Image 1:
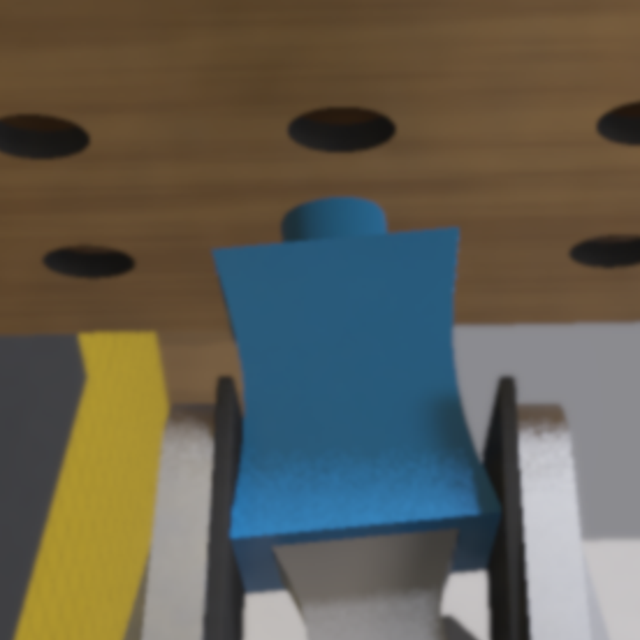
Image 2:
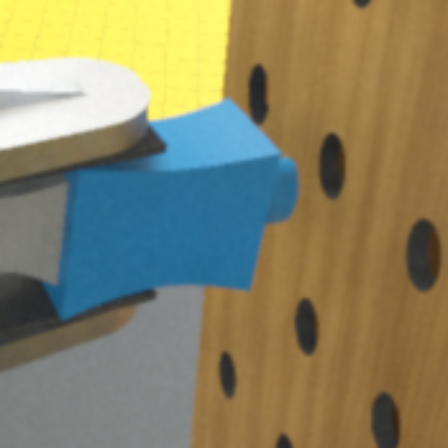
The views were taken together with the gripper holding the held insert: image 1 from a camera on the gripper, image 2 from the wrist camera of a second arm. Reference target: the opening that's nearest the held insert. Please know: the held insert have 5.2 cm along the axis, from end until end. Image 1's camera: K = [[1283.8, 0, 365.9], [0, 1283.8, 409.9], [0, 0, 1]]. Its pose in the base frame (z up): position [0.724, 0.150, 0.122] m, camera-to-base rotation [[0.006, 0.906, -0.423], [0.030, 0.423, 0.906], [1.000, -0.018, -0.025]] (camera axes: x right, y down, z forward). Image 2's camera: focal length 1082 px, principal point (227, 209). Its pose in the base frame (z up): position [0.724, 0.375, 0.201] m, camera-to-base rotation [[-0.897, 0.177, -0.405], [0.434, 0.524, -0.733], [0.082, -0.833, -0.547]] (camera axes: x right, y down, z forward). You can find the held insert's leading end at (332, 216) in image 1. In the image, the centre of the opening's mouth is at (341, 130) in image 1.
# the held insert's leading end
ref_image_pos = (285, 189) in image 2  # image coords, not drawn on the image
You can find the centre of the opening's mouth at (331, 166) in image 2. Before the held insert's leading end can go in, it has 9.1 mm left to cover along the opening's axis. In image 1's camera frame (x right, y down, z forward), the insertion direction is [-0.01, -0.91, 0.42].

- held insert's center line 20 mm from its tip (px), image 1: (350, 392)
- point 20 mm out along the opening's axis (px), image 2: (213, 188)
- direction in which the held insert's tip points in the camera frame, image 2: [0.89, -0.10, 0.45]
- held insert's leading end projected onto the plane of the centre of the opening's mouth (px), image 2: (338, 179)
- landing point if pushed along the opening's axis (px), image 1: (332, 143)

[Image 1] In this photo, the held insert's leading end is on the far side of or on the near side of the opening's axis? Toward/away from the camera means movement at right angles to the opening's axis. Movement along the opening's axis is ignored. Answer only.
far side

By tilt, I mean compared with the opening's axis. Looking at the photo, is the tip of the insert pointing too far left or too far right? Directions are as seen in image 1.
It's pointing too far left.

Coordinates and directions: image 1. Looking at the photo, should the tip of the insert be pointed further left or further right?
It should be pointed further right.

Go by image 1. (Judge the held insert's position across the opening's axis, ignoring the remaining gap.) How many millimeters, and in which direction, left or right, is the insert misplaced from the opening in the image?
0.9 mm, left

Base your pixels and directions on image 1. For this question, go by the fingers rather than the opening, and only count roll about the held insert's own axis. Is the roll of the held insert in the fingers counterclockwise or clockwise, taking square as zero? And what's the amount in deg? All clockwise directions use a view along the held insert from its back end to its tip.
1° counterclockwise
